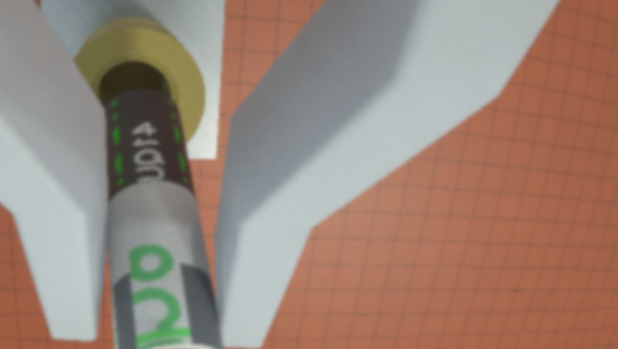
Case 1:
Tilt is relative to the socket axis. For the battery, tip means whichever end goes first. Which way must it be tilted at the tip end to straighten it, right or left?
right
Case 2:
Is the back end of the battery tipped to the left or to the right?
right
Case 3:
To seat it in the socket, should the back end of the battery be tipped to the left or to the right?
left
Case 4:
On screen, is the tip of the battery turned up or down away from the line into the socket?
up
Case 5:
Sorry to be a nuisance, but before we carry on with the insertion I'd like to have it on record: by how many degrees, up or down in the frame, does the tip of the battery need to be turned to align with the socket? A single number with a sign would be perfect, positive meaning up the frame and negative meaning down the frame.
-27.5°
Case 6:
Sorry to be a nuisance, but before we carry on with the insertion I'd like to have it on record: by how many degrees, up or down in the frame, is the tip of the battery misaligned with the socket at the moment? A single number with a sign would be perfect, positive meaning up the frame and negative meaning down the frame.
+27.5°
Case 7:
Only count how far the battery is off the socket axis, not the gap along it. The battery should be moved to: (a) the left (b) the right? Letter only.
a
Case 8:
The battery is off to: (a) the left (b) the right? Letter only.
b
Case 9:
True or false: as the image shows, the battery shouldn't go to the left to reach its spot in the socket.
False
